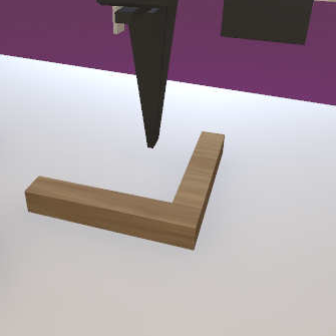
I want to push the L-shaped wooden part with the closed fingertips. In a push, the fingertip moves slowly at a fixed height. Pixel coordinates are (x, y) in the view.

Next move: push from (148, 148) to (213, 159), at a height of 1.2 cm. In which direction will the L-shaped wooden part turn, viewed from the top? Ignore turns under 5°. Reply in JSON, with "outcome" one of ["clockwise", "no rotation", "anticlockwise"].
{"outcome": "clockwise"}

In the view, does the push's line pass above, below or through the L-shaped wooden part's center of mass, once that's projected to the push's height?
Above it

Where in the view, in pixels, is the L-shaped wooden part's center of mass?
(154, 192)

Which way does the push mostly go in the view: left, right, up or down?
right
